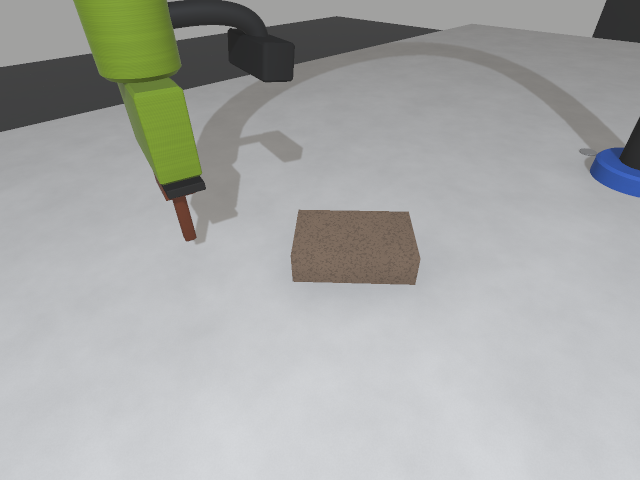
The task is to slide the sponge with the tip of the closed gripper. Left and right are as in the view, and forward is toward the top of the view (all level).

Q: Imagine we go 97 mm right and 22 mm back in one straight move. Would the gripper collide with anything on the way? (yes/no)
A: yes
